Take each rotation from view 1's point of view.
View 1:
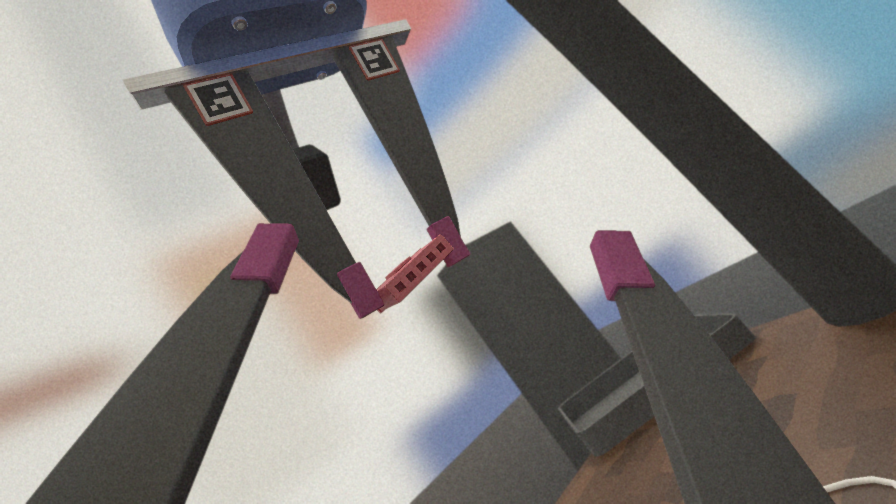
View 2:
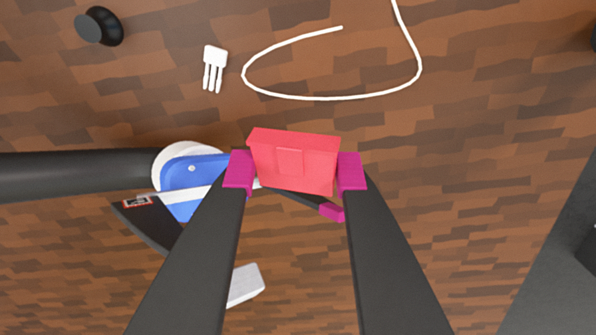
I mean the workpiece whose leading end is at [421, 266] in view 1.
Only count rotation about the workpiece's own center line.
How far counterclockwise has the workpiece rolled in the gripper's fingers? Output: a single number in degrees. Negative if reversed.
+13.4
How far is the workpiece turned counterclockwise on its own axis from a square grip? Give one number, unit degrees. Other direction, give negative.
+13.4
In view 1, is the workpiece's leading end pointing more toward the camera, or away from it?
toward
